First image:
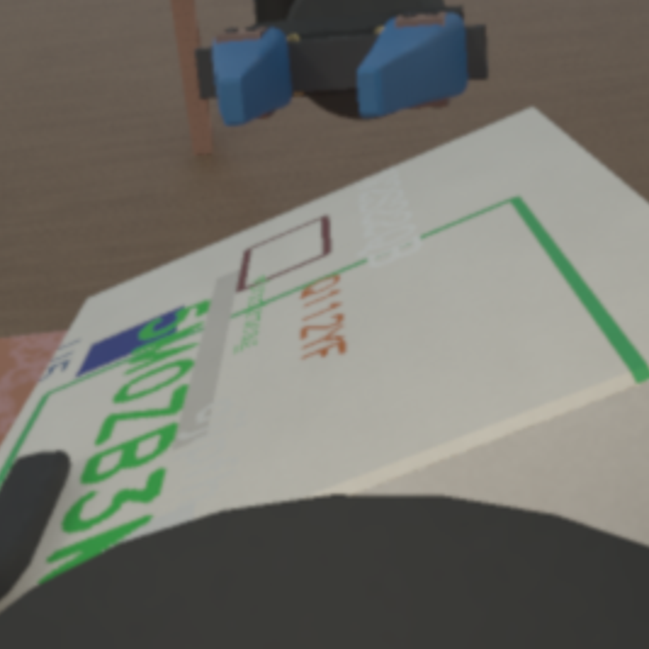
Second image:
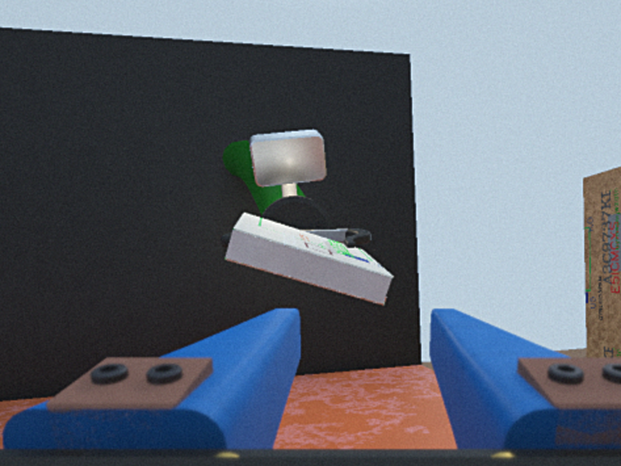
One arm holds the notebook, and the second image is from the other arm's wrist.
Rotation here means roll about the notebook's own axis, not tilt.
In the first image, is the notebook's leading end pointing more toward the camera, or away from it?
away

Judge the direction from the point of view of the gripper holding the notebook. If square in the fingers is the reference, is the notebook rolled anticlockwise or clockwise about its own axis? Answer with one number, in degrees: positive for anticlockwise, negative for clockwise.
19

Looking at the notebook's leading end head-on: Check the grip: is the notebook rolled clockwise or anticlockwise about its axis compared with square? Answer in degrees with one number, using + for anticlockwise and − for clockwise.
-19

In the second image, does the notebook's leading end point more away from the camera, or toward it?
toward

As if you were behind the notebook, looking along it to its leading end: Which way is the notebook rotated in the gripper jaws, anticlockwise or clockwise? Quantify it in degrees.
19° anticlockwise

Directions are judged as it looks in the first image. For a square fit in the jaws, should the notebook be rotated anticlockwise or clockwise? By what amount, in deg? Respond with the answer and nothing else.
19° clockwise
